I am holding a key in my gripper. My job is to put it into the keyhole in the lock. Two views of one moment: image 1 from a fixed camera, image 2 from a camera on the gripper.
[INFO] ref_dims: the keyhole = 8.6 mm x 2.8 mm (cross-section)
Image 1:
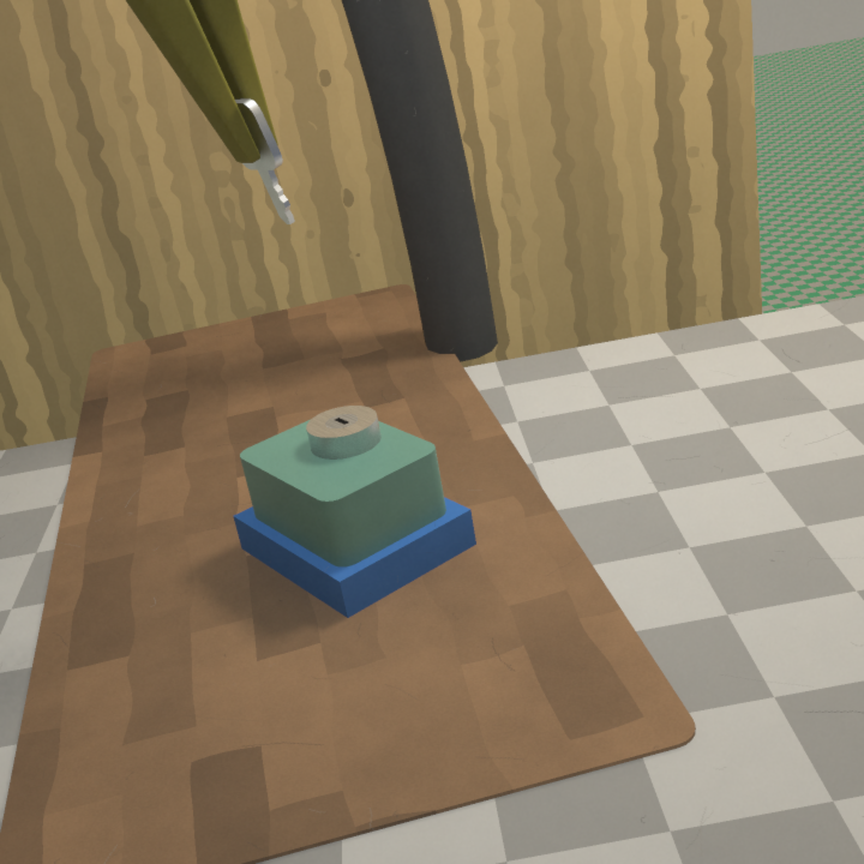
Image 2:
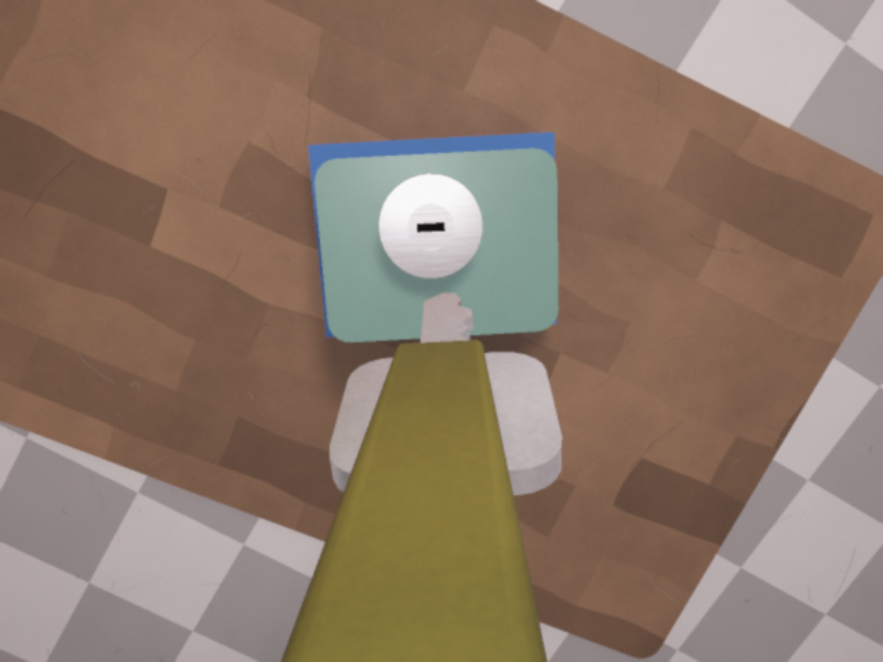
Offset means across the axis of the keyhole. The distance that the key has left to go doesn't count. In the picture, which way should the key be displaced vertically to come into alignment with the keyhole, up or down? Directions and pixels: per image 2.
Up

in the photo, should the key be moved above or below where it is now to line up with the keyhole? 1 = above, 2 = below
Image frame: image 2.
1

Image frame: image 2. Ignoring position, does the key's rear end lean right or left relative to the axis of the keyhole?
left

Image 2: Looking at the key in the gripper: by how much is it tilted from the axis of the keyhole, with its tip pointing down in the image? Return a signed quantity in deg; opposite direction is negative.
-13

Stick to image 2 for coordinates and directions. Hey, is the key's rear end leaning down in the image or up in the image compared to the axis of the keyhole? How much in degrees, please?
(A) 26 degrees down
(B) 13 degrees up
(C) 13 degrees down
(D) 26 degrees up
C
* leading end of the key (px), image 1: (290,223)
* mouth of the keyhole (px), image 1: (341,421)
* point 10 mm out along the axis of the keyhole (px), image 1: (337,400)
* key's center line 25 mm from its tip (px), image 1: (263,165)
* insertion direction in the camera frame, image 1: [0.16, 0.89, 0.43]
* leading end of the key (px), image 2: (448,299)
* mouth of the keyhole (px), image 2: (430,227)
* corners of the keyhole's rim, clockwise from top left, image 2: (416,223), (444,221), (445,231), (417,232)
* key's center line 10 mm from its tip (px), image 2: (448,324)
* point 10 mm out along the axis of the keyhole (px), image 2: (431,230)
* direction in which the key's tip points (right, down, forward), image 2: [0.02, -0.44, 0.90]
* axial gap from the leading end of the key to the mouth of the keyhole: 89.6 mm
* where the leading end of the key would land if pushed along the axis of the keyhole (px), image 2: (434,241)
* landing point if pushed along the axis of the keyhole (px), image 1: (334,425)
